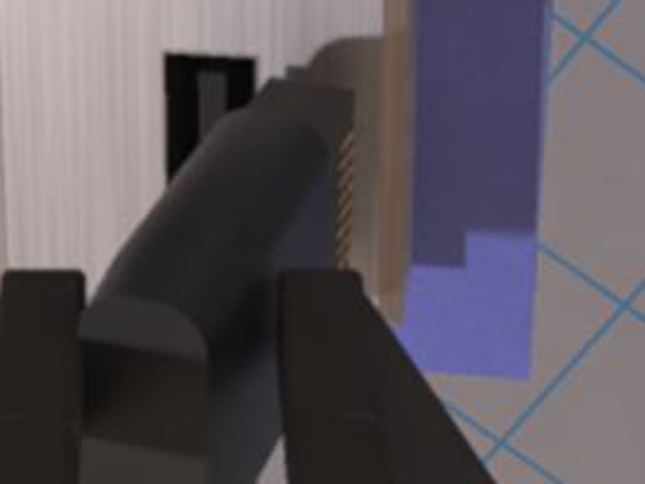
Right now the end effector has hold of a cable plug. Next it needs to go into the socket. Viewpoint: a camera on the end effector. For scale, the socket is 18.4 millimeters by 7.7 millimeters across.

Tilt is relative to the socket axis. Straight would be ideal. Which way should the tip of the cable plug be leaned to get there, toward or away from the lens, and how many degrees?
Away from the lens, 3°
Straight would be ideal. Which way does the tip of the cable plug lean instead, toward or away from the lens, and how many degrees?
Toward the lens, 3°
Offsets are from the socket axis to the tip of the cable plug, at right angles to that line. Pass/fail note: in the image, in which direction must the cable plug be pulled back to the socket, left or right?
Left
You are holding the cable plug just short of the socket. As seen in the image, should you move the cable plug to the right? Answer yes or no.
No
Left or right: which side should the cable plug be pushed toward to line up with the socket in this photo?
left
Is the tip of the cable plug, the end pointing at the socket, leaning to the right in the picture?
Yes
